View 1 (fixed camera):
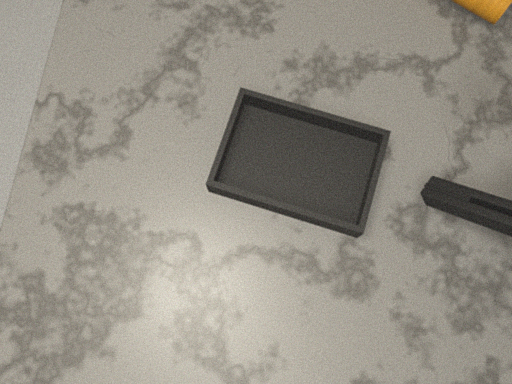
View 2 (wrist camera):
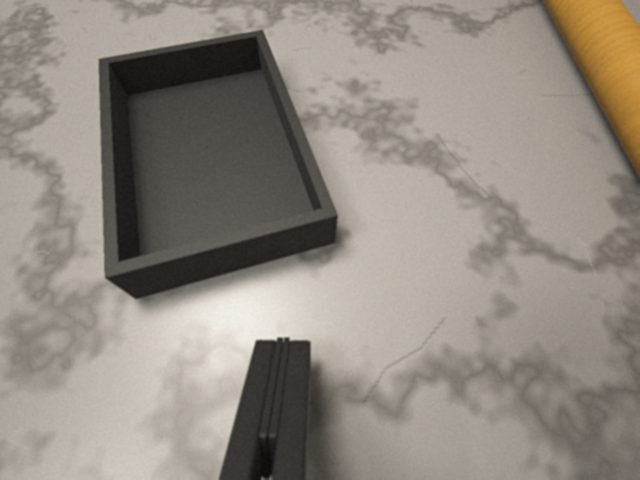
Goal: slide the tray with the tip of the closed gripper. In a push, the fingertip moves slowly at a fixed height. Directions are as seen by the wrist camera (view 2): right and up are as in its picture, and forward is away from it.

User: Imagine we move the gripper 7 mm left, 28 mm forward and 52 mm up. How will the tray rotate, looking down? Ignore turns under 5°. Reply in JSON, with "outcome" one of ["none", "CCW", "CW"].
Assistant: {"outcome": "CCW"}

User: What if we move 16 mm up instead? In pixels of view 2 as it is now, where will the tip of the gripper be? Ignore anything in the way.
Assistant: (284, 301)
